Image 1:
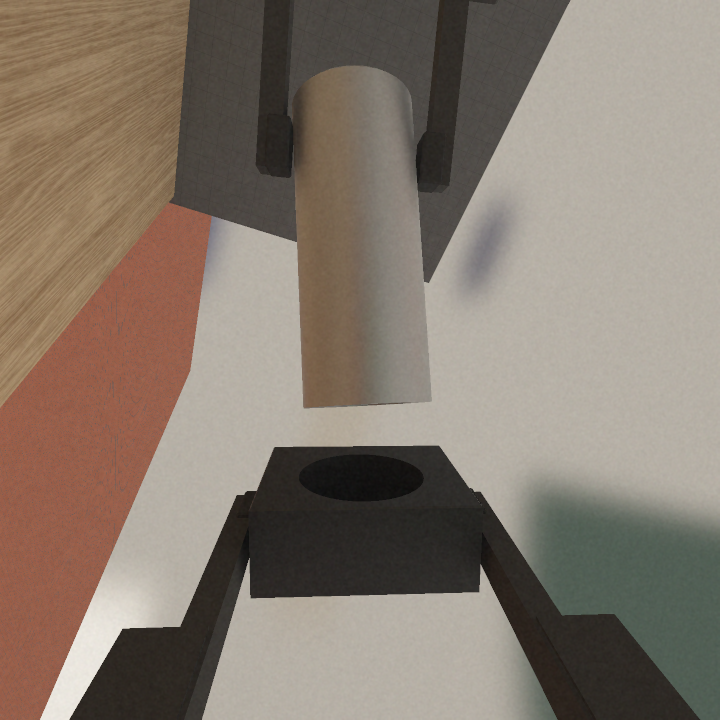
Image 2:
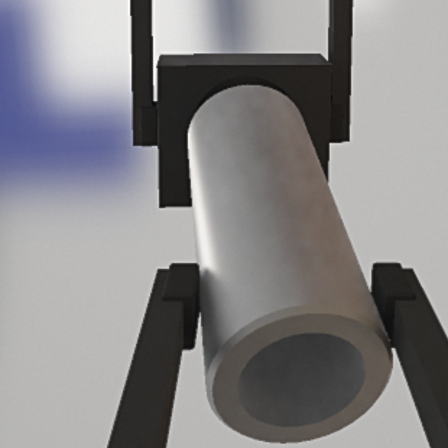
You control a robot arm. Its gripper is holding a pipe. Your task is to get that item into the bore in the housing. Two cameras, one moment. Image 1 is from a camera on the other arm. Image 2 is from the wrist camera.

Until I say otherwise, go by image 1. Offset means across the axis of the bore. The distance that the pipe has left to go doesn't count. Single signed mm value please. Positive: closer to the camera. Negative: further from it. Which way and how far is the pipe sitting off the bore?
4
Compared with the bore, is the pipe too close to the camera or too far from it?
Too close
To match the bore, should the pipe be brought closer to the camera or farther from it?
Farther
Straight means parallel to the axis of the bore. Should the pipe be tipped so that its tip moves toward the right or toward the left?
Its tip should move toward the left.
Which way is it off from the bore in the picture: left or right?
Right
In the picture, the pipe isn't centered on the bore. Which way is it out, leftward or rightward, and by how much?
Rightward, 2 mm
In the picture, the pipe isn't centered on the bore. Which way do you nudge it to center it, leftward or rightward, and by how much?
Leftward, 2 mm
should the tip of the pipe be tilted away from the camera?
yes
